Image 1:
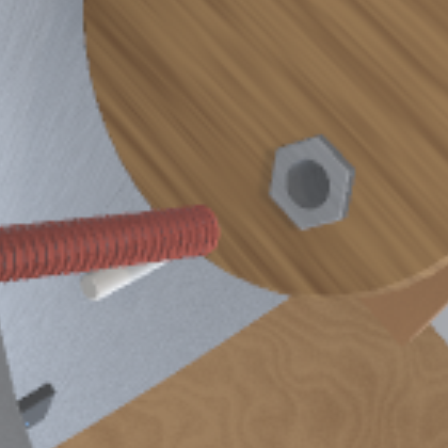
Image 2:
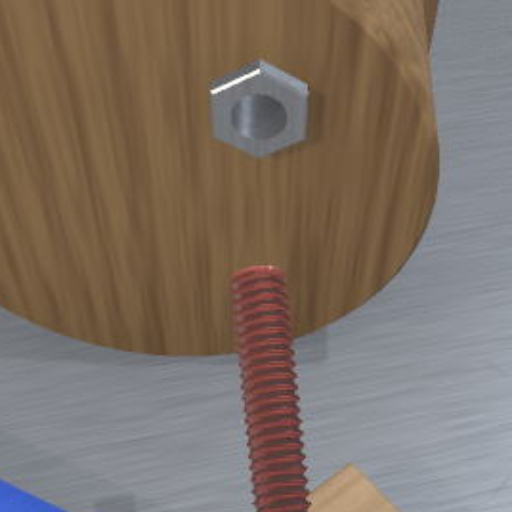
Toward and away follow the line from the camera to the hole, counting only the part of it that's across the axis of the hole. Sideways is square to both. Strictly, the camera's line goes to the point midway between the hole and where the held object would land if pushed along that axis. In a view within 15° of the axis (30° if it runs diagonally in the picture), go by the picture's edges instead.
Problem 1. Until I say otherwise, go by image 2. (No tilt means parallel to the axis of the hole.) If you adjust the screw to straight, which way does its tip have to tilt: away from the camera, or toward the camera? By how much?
Away from the camera, 15.5 degrees
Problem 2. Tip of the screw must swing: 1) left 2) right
2
